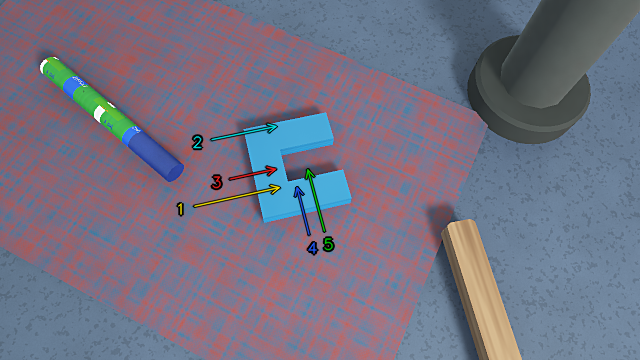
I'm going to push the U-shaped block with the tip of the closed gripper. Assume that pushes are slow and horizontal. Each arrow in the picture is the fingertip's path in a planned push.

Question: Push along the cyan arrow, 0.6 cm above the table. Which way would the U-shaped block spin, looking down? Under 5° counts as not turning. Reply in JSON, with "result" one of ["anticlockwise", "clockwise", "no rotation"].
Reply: {"result": "clockwise"}
